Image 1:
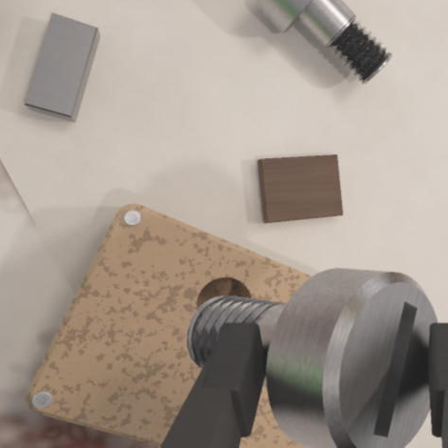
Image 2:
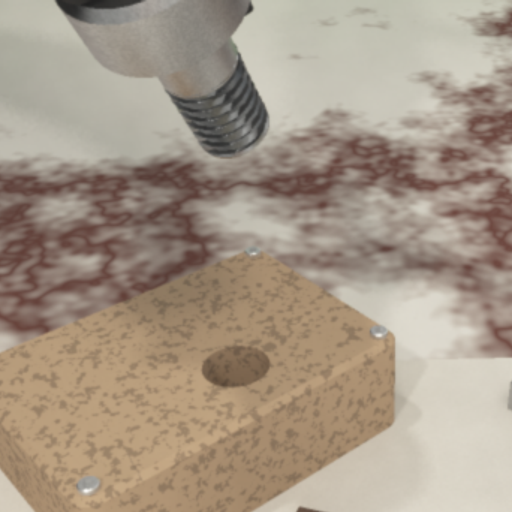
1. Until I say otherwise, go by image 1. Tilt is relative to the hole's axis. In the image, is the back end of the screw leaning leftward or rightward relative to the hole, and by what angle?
Rightward, 30°
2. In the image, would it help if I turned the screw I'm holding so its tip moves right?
Yes
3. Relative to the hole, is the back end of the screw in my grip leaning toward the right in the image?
Yes
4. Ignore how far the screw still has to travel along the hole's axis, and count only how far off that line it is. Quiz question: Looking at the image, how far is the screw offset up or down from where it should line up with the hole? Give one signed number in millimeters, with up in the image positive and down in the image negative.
+2.3 mm
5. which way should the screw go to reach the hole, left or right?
right
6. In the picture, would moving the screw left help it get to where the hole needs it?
No
